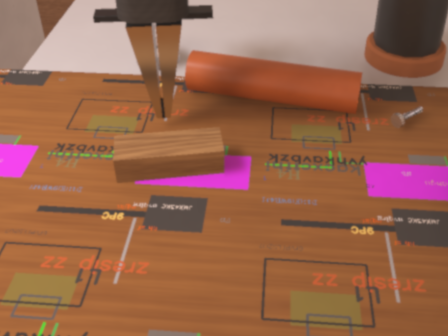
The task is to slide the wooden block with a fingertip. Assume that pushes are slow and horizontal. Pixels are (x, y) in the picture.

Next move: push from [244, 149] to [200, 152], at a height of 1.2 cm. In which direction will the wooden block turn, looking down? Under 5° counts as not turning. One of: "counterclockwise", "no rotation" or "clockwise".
no rotation
